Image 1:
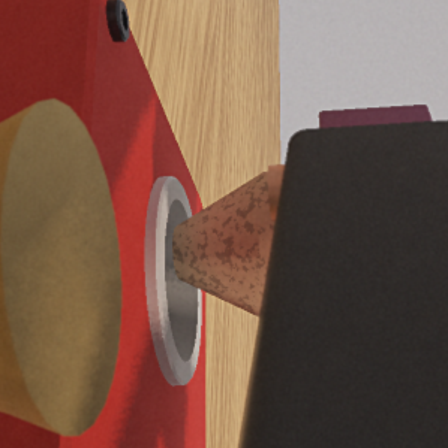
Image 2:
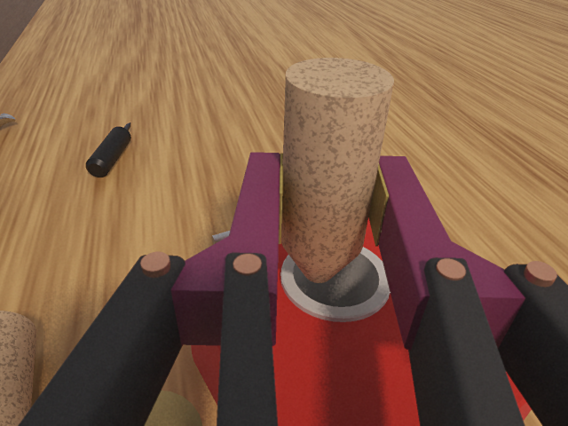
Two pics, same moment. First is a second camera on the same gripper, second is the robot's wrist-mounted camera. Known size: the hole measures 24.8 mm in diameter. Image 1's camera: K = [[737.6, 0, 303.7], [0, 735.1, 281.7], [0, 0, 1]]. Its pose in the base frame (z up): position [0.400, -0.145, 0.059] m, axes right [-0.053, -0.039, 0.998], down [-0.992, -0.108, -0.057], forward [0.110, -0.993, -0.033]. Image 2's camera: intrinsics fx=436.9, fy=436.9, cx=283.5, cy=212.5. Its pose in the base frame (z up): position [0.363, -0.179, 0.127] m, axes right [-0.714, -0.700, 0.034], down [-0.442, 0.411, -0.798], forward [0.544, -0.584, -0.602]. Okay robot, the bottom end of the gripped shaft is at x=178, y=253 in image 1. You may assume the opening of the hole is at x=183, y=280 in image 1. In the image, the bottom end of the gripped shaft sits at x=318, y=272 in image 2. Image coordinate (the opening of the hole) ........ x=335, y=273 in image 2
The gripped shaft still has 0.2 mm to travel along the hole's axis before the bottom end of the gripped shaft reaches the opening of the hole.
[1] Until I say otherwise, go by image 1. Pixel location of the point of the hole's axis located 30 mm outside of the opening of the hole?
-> x=380, y=269

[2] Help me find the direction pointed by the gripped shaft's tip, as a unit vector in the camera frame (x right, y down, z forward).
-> [-1.00, 0.05, 0.05]

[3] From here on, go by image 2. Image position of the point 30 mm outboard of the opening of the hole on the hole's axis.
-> x=348, y=187

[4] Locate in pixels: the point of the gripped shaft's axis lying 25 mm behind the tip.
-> x=325, y=203

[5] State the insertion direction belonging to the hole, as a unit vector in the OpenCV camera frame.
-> [-0.03, 0.80, 0.60]

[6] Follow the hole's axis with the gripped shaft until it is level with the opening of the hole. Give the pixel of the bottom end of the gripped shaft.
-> x=318, y=273

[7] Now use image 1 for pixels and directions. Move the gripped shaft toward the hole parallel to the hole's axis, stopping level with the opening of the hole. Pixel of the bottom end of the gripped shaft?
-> x=177, y=253

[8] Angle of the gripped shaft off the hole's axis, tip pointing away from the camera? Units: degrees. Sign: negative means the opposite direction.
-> 0.9

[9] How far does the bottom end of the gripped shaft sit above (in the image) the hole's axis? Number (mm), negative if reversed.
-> 4

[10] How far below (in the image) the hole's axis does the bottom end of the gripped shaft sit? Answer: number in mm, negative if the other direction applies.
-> -4

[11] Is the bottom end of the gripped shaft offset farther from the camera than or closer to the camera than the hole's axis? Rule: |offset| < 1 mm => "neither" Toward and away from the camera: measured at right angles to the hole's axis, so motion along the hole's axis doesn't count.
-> closer

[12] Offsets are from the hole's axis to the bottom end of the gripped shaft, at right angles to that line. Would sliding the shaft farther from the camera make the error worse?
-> No
